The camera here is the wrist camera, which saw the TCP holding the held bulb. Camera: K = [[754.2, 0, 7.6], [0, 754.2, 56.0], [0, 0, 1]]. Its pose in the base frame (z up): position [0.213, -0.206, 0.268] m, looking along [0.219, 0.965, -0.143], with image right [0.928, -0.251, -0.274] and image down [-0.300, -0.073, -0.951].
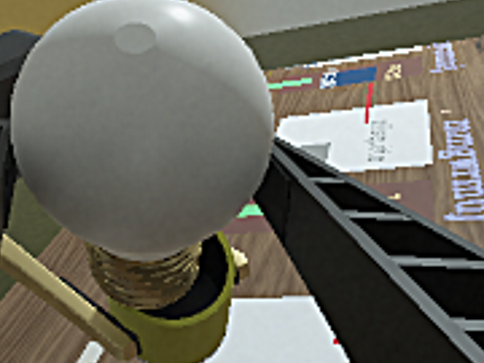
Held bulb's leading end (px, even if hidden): (143, 257)
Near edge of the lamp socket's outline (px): (170, 319)
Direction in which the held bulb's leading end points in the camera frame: [0.15, 0.64, 0.75]
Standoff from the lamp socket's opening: 2.4 mm
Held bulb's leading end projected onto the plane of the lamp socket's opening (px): (143, 262)
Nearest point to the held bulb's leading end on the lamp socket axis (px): (167, 257)
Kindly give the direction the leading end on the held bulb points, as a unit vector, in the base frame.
[0.11, 0.64, -0.76]
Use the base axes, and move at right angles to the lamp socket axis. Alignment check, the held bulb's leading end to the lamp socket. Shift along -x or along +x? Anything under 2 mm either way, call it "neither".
+x
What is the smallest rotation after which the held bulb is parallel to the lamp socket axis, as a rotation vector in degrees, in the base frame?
[-1, 0, 0]
